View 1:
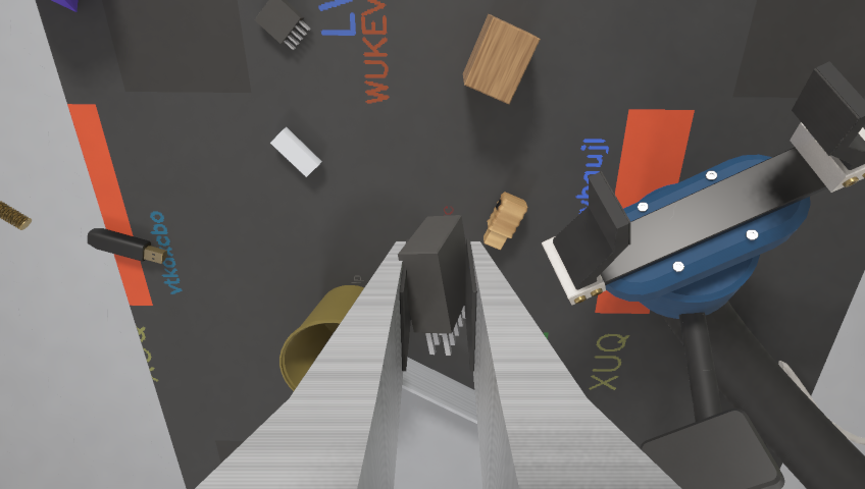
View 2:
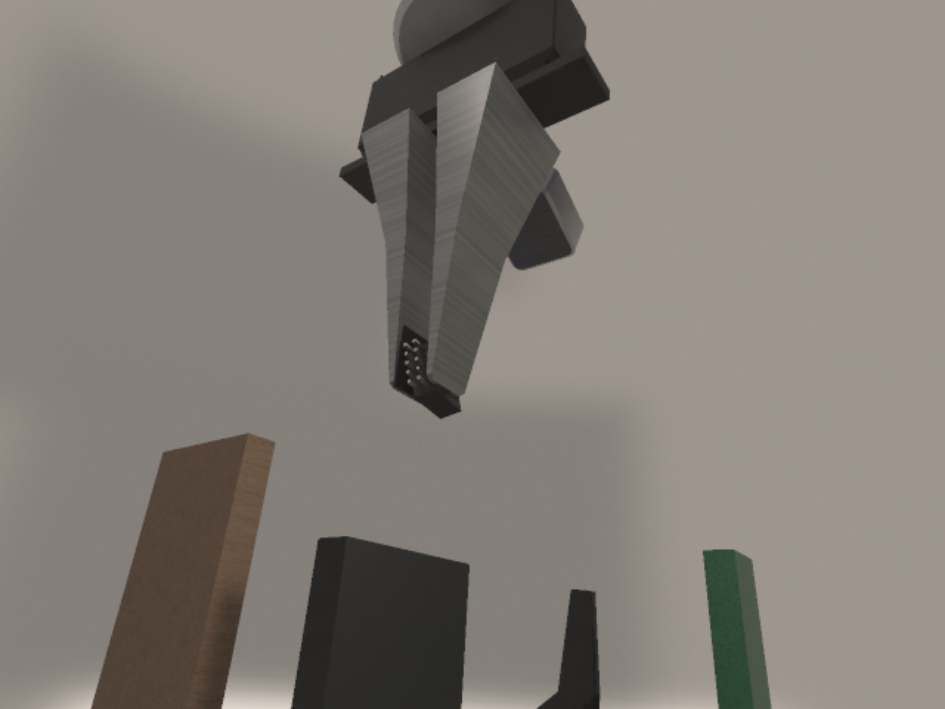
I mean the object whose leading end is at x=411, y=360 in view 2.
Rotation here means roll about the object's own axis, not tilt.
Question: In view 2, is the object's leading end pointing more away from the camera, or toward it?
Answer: Toward
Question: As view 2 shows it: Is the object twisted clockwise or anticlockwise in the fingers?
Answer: Anticlockwise
